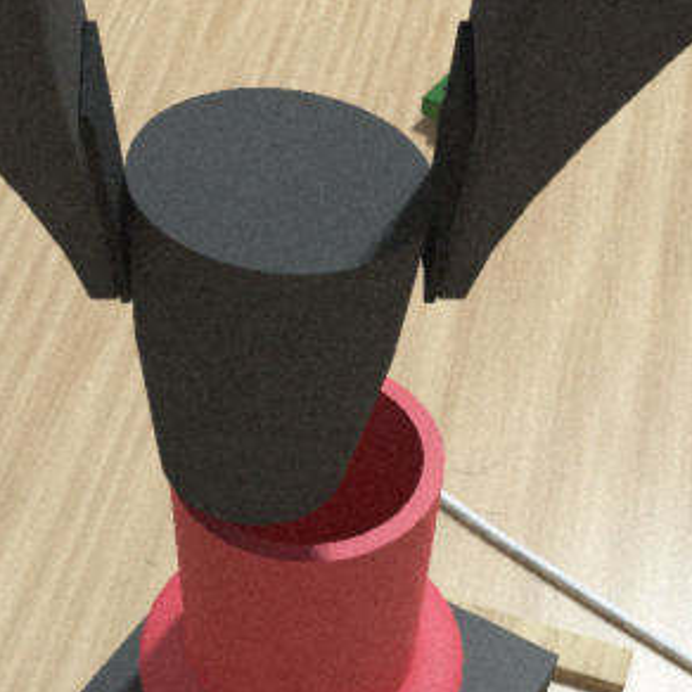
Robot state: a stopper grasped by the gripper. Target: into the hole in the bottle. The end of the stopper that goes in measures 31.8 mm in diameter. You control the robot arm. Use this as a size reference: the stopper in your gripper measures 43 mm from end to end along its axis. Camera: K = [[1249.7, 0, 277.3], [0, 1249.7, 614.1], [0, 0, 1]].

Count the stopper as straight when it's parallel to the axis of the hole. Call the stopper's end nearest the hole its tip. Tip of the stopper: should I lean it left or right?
Right.
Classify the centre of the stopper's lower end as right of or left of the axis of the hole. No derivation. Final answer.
left
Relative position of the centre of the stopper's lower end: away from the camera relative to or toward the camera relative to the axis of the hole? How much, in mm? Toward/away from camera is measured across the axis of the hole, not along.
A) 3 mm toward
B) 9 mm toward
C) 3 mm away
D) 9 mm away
A
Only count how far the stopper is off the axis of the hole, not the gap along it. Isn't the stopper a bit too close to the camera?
Yes
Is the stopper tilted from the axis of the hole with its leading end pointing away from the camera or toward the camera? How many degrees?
toward, 1.5°
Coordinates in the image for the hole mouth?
(306, 452)
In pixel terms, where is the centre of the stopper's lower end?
(252, 454)
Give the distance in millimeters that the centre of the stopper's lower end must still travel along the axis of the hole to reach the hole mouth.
3 mm
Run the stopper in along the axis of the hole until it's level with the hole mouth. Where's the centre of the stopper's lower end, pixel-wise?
(252, 469)
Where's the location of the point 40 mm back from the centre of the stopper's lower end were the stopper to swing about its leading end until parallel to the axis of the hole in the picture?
(246, 202)
